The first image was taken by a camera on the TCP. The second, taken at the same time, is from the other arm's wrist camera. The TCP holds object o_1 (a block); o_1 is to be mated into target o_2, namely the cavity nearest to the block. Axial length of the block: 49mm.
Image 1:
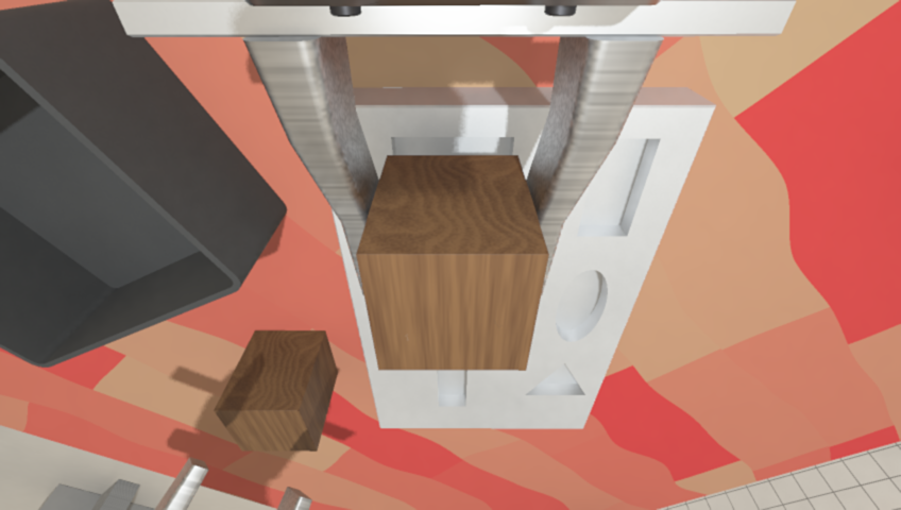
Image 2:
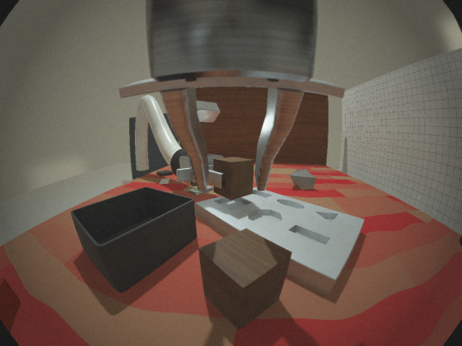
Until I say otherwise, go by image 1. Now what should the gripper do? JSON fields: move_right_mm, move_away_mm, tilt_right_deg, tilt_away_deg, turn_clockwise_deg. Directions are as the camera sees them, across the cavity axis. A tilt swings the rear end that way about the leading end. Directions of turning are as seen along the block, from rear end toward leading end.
{"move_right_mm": 0.0, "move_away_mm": 0.3, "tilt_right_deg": 0, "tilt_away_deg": 0, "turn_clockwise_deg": 0}
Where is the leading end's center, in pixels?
(452, 211)
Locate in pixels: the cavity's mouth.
(452, 191)
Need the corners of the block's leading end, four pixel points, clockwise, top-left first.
(386, 155), (518, 155), (506, 257), (398, 257)
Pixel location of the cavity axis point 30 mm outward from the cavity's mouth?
(452, 239)
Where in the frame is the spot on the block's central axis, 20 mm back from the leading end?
(452, 246)
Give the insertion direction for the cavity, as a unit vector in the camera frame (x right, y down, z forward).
[0.00, -0.62, 0.78]
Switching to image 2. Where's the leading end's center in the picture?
(232, 193)
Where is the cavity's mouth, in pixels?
(232, 201)
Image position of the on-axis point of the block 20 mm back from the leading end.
(233, 179)
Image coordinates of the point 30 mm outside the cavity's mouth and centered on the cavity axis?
(233, 182)
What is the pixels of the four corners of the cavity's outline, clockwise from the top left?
(213, 200), (234, 195), (252, 202), (231, 210)
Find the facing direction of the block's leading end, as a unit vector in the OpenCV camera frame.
[-0.01, 0.98, 0.21]
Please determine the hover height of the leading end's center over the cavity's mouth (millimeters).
13.8
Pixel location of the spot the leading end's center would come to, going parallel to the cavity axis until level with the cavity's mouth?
(232, 201)
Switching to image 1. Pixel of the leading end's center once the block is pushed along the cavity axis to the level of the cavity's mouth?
(452, 190)
